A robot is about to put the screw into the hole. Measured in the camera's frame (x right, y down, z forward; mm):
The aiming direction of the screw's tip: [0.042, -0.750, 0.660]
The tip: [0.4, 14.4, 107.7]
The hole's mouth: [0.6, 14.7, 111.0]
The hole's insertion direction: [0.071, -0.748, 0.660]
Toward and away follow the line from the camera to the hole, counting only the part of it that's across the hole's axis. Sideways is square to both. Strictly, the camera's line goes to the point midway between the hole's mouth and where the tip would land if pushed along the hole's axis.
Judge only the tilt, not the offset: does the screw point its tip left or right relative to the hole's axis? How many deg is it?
left, 1.6°

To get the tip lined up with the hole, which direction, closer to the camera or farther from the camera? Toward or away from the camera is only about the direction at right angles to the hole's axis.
farther

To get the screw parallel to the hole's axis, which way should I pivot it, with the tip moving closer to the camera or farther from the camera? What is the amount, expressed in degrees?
farther, 0.1°
